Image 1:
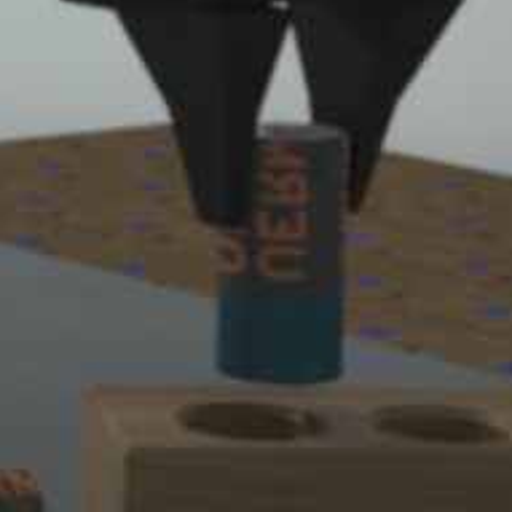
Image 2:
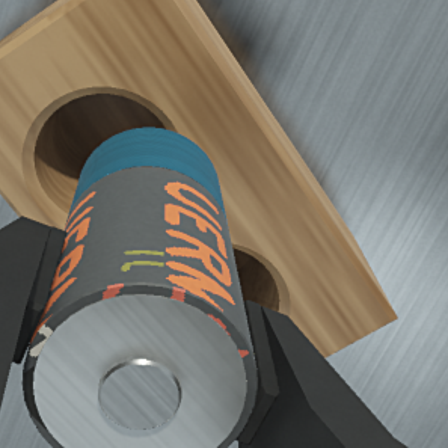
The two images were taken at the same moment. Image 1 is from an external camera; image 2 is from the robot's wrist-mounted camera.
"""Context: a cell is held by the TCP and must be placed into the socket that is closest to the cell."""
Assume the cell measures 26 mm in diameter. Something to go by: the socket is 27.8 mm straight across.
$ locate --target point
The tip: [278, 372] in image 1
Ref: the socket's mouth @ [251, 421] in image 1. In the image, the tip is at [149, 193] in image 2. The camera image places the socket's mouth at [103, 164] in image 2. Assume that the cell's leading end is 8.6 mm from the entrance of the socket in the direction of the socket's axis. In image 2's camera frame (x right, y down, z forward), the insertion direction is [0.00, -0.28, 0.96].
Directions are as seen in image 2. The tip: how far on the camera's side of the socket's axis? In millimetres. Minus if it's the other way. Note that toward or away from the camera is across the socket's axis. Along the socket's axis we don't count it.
-0.7
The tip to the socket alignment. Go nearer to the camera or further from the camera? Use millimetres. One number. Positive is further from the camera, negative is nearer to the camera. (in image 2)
-0.7
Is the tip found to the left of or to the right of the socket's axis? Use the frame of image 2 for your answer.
right
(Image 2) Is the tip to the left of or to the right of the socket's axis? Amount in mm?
right, 9.3 mm
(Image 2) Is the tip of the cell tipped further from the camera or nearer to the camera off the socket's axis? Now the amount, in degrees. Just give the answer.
further, 1°
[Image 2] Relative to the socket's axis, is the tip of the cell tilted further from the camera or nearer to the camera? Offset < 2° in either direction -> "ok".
ok
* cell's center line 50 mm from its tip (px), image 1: [284, 130]
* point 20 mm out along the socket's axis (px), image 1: [254, 323]
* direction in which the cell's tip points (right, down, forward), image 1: [-0.02, 1.00, 0.02]
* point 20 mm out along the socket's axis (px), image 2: [92, 212]
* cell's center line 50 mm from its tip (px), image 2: [140, 388]
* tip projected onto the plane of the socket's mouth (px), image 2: [150, 174]
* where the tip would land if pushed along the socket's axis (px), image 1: [277, 413]
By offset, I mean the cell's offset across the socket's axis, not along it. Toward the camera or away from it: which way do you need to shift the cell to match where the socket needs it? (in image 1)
Toward
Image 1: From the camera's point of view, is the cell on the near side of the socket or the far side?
The far side.
